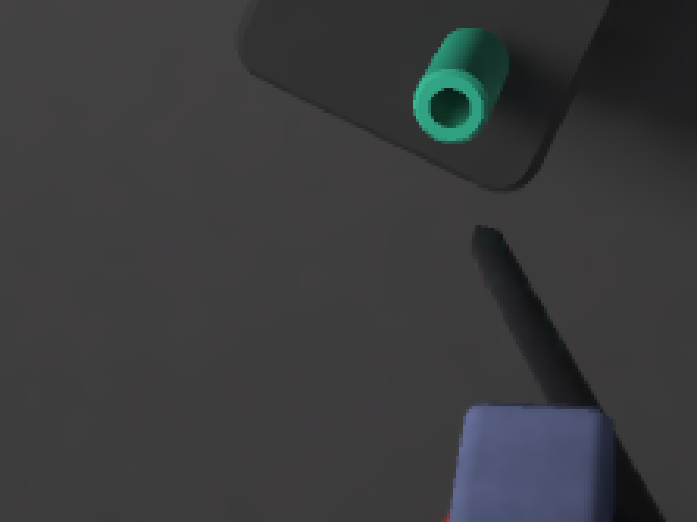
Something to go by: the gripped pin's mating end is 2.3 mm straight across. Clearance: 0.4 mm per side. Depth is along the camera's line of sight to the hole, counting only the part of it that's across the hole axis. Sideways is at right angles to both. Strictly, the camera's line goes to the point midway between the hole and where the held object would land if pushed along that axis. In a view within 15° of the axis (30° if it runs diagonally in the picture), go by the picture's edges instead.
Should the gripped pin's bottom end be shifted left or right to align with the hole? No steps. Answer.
left

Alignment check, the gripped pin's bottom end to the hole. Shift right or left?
left

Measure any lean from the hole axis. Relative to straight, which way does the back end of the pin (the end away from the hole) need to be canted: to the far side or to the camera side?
Far side

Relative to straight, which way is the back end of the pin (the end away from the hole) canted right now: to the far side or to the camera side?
Camera side
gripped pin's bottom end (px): (477, 227)
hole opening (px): (450, 108)
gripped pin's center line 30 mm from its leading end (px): (584, 425)
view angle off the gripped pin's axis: 22.2 degrees
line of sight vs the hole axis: 26.2 degrees
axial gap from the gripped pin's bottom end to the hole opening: 15.3 mm
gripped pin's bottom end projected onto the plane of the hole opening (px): (517, 131)
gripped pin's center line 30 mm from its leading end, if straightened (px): (363, 506)
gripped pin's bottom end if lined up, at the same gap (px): (402, 201)
